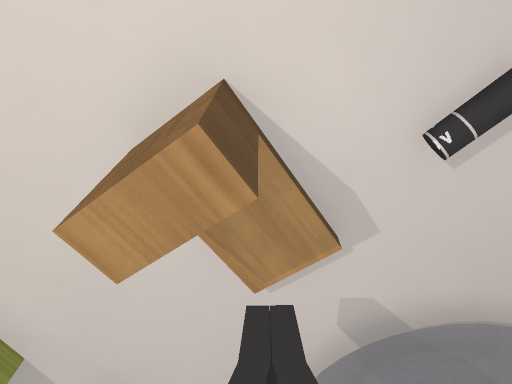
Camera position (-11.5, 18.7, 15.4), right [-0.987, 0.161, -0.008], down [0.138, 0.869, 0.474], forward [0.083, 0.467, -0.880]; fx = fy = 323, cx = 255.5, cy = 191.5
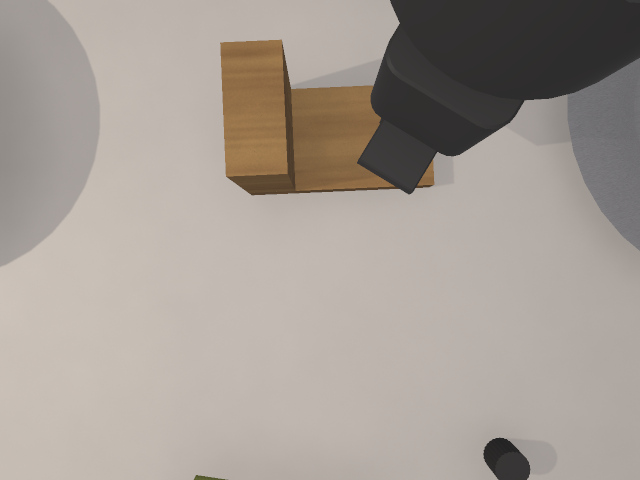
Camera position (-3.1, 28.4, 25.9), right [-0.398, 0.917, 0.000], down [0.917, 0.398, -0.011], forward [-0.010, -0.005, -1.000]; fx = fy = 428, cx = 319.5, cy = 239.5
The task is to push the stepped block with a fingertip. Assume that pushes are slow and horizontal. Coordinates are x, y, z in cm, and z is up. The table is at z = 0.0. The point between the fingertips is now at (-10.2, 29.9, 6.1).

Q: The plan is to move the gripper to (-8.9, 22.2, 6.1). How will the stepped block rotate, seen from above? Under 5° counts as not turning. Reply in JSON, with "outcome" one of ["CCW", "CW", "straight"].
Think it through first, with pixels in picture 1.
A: The push goes from (270, 325) to (193, 160).
In picture 1, it goes mostly up.
The center of mass is at (209, 187). Projected to the push's height, it's at (195, 234).
The push's line passes right of the center of mass.
Pushing up, right of the center of mass, turns it counterclockwise.
Answer: {"outcome": "CCW"}
